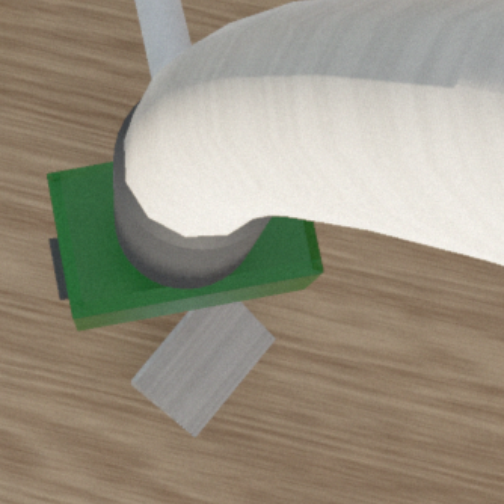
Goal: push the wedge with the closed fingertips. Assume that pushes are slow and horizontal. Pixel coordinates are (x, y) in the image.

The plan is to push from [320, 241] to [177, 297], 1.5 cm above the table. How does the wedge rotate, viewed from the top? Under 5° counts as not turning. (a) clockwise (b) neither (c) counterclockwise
c

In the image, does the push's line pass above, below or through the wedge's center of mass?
Above it

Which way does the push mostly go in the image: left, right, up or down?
left
